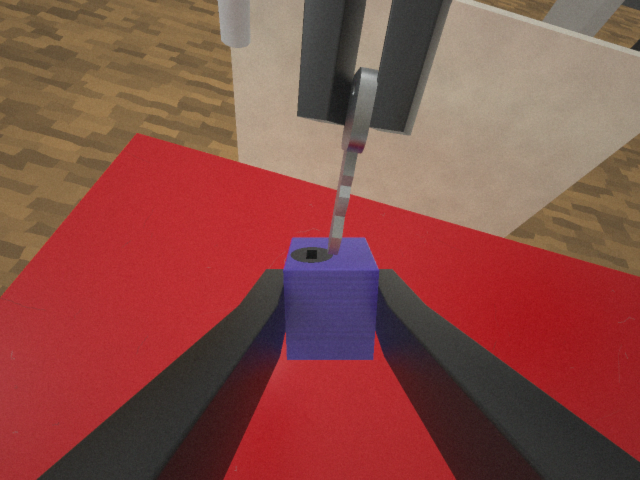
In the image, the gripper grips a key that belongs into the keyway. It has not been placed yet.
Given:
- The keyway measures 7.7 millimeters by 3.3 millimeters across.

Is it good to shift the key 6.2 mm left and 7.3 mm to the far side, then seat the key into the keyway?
No. Tilt the key's rear end 9 degrees left, pivoting on its tip. Then make that move, and guide it straight in.

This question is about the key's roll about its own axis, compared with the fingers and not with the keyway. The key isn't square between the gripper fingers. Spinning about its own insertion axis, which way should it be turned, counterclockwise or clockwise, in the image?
clockwise
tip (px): (332, 253)
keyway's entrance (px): (311, 254)
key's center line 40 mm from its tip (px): (359, 103)
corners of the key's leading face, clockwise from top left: (327, 251), (336, 252), (337, 255), (327, 253)
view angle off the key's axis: 70 degrees
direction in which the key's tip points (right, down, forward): [-0.15, 0.94, 0.32]
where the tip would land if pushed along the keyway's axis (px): (332, 263)
